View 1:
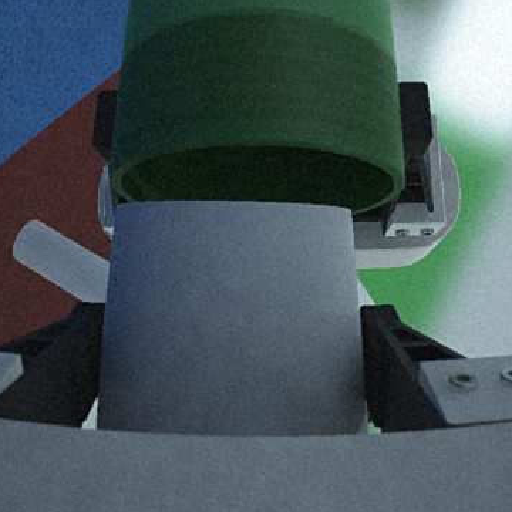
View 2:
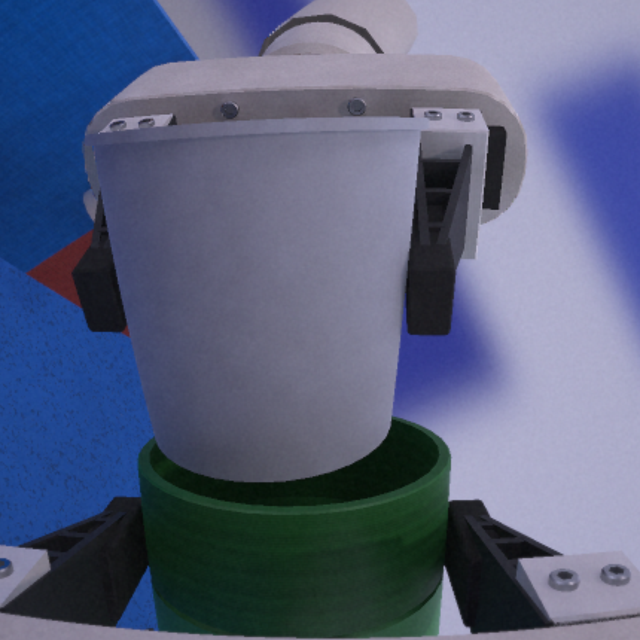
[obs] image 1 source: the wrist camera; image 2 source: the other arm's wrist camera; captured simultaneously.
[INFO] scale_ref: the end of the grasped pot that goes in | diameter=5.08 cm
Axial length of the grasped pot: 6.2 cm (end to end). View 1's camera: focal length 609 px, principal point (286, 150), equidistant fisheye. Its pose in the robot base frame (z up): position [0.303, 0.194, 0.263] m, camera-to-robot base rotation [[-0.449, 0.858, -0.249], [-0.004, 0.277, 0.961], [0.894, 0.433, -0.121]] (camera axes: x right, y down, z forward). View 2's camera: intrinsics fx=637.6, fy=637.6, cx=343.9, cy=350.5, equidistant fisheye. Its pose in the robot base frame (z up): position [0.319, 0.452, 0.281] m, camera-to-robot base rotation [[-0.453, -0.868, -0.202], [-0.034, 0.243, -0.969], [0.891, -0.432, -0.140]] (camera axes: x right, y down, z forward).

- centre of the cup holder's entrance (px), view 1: (257, 192)
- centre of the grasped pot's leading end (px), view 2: (272, 419)
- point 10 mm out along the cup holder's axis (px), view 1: (257, 235)

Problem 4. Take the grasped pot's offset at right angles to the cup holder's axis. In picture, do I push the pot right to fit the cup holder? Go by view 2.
Yes
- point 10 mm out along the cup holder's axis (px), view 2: (293, 401)

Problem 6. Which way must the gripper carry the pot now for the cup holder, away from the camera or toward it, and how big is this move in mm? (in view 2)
Toward the camera, 3.8 mm.

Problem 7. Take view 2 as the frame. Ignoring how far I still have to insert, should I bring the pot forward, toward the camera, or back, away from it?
I should bring it forward.
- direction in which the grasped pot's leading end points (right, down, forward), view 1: [0.01, -0.99, 0.17]
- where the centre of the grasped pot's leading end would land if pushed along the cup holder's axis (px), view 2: (272, 441)

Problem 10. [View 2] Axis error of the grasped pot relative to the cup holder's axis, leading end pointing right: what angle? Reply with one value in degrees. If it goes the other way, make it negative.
2
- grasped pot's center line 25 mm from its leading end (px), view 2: (265, 307)

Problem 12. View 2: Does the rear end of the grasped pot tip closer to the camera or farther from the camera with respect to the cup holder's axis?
closer
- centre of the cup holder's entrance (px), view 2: (294, 446)
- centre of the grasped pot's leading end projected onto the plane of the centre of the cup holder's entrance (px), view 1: (234, 188)
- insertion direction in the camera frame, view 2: [0.00, 0.98, 0.18]
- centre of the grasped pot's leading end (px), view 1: (233, 210)
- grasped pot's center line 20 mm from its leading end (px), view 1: (232, 302)
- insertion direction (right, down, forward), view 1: [-0.01, -0.94, 0.34]

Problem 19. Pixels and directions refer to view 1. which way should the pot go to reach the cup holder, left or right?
right

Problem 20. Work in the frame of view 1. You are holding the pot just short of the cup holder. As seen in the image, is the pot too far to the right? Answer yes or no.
No
